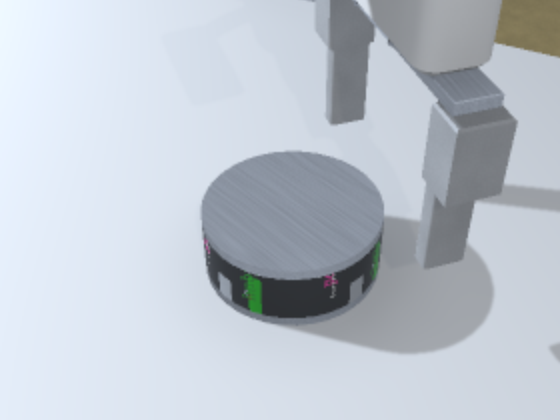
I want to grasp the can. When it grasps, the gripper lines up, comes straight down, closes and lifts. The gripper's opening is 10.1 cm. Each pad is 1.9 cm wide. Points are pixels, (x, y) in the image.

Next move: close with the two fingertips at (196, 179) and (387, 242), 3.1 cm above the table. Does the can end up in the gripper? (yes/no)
yes
